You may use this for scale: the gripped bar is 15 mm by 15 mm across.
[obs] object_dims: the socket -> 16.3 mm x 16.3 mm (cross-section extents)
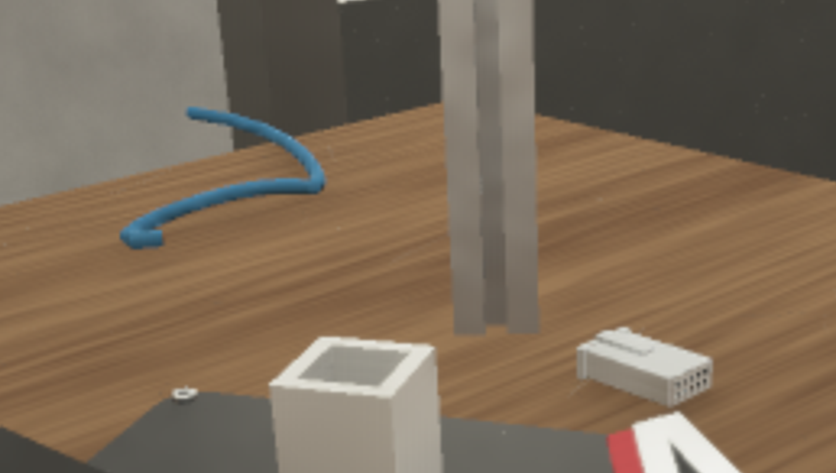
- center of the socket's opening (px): (354, 365)
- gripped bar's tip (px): (497, 319)
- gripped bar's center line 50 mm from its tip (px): (487, 39)
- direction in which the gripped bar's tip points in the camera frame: [0.05, 0.90, 0.43]
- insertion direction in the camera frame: [0.05, 0.90, 0.43]
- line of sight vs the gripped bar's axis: 68°
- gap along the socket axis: 7.3 mm
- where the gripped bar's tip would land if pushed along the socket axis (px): (498, 355)
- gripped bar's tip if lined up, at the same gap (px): (351, 328)
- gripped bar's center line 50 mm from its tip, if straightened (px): (487, 39)
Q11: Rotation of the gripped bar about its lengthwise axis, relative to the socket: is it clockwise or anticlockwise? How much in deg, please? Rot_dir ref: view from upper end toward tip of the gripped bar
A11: anticlockwise, 17°
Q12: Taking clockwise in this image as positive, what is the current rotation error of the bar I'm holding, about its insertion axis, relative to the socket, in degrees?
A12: -17°
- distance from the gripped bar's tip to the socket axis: 26.6 mm
